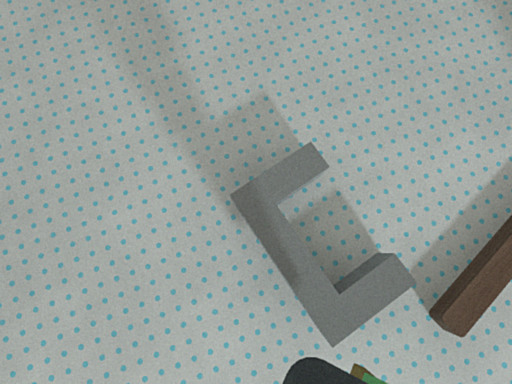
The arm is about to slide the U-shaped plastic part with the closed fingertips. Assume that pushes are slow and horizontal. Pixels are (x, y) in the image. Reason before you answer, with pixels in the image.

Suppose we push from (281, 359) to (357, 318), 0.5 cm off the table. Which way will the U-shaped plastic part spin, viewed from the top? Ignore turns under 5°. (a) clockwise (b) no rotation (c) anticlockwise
Center of mass: (307, 244)
Looking along the push, its line passes 6.5 cm right of the center of mass.
Pushing on the right turns it counterclockwise.
Answer: c
